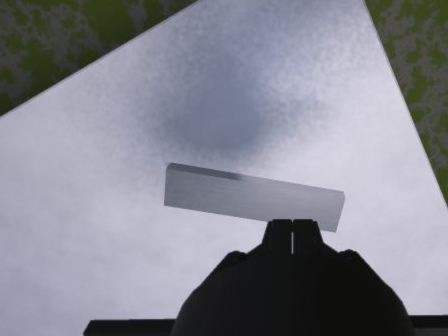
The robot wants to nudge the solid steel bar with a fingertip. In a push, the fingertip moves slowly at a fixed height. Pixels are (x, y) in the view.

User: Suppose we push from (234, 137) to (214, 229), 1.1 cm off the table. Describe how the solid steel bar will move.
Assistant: It slides, and turns counterclockwise by about 40° (seen from above).
